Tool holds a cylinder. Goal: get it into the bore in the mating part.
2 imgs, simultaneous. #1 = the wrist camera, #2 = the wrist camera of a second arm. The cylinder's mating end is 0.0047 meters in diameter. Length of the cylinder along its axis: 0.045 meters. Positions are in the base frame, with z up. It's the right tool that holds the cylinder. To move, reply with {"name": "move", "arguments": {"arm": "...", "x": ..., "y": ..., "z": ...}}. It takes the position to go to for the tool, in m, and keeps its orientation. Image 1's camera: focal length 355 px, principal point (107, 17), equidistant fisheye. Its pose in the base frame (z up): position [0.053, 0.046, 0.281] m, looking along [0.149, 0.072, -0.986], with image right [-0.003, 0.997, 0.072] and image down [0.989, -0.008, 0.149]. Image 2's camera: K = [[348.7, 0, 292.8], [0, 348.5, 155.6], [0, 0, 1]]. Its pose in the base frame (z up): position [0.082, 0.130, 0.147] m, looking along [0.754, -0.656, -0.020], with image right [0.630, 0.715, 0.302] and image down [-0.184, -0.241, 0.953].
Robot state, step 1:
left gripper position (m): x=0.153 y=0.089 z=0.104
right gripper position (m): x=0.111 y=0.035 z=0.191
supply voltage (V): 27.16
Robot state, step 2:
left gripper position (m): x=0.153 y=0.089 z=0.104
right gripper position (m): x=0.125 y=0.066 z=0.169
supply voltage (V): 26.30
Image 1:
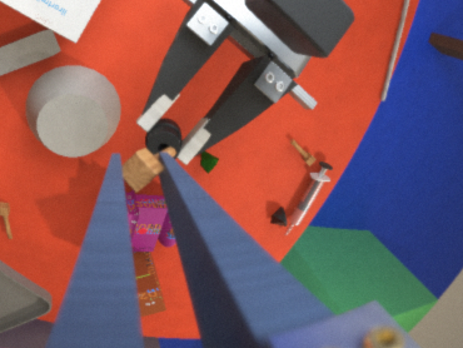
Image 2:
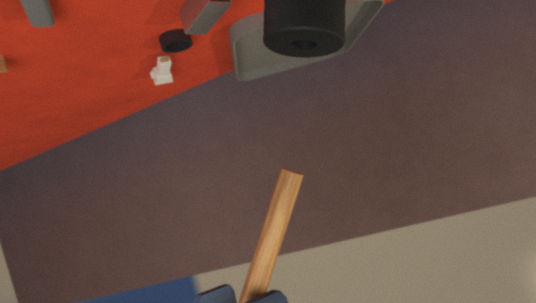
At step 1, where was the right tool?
x=0.111 y=0.035 z=0.191
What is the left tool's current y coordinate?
0.089 m
